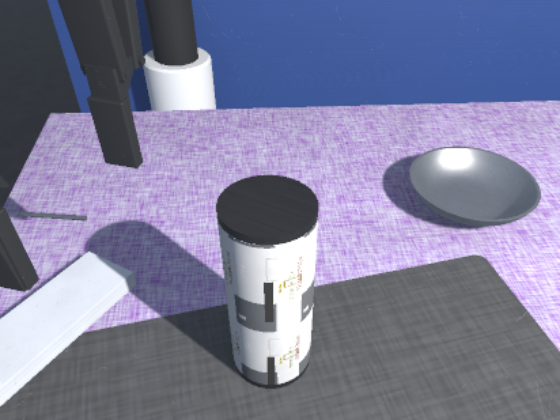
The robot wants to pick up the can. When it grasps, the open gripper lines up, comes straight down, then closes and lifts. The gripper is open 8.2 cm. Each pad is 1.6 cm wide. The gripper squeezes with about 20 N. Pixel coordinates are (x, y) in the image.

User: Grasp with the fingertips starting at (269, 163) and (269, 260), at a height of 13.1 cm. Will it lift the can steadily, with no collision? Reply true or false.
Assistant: true
